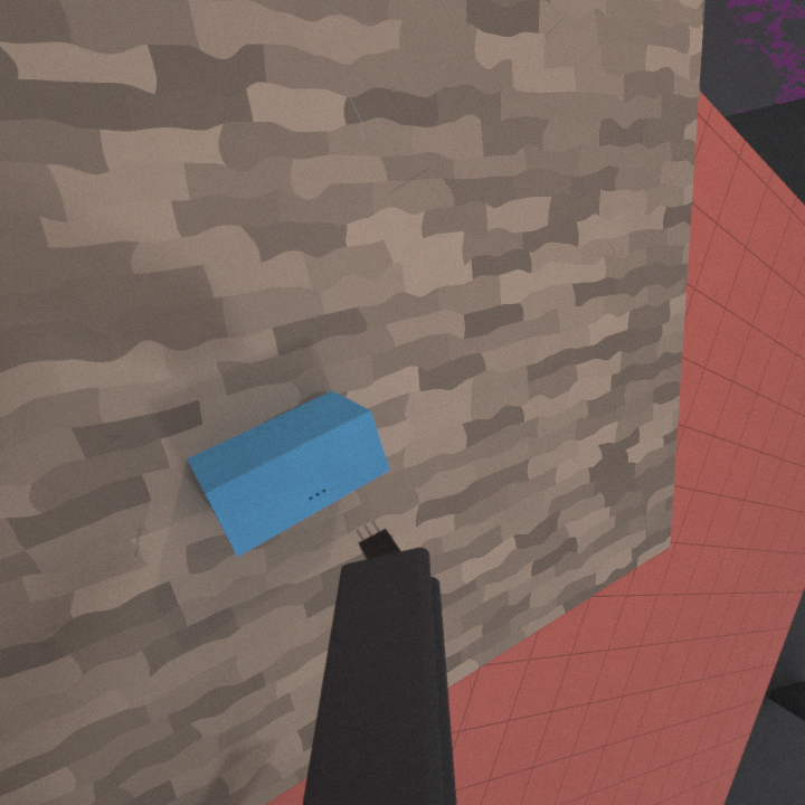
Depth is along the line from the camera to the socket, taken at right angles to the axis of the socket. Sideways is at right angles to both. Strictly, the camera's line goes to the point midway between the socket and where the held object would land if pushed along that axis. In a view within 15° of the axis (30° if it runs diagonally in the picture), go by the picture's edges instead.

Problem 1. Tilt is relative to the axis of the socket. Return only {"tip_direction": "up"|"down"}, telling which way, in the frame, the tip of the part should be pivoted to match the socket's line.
{"tip_direction": "down"}
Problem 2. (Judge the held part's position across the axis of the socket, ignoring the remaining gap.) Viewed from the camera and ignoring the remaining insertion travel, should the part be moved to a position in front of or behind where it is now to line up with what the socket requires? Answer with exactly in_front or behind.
in_front
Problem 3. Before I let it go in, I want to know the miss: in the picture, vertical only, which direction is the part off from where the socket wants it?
Up
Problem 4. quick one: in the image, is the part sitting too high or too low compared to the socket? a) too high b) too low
a
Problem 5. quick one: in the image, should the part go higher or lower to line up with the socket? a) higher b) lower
b
